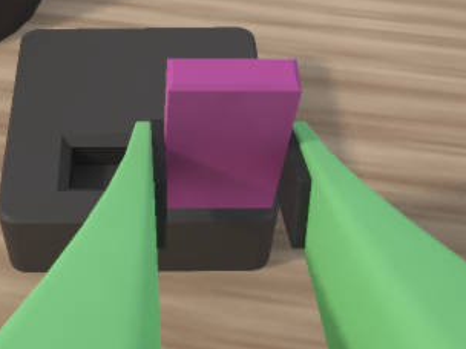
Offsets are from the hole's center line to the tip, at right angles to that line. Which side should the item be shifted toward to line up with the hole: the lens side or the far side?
the far side
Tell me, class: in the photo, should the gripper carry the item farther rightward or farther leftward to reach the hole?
It should carry it farther leftward.
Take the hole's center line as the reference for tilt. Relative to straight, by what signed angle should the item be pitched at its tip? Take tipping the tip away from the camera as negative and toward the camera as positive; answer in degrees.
+4°
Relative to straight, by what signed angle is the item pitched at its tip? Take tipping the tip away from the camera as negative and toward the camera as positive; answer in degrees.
-4°
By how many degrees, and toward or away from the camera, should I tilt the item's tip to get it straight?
4 degrees, toward the camera.
